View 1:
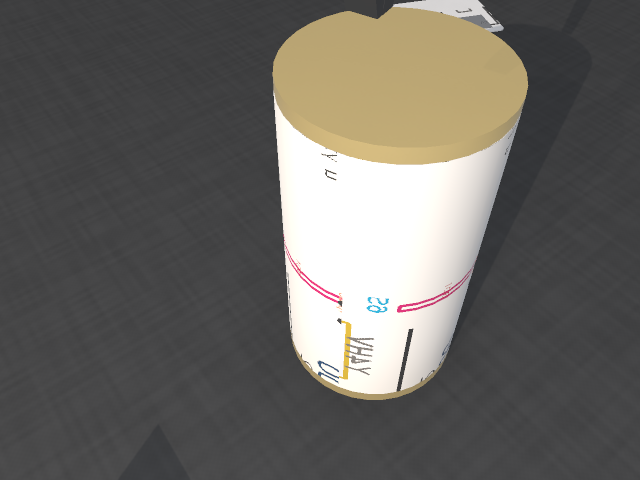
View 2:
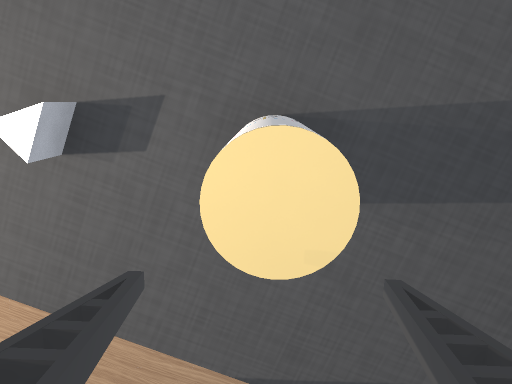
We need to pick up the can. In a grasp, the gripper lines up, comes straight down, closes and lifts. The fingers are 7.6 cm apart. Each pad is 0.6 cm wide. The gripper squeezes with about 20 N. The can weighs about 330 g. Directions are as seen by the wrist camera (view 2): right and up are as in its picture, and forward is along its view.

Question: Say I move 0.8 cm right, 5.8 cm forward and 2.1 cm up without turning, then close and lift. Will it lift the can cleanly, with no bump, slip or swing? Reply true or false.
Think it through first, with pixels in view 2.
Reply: Open fingertips: [198, 205] and [358, 210]
Their height above the table: 9.9 cm
Way in: clear.
The fingers overlap it by 2.3 cm from their tips.
Width at the pads: 6.4 cm
Once gripped, the pads press on it about 5° from head-on.
Weight: about 330 g
Center of mass: [276, 177], 0.7 cm horizontally from the middle of where it's gripped
The pads can hold that.
Answer: true

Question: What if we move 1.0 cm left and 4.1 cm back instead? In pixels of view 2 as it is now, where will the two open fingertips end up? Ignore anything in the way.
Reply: [38, 326] and [405, 339]

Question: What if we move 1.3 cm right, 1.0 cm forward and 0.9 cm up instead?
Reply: [191, 248] and [412, 255]

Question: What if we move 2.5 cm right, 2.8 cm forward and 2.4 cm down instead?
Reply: [229, 322] and [422, 329]

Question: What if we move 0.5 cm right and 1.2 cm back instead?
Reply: [147, 290] and [416, 299]

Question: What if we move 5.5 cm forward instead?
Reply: [179, 251] and [342, 256]

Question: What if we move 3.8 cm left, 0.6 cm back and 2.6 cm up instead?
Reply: [13, 199] and [262, 206]

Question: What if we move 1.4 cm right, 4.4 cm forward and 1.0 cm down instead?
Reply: [206, 278] and [381, 284]

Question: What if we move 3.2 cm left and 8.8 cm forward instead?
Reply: [134, 242] and [270, 246]
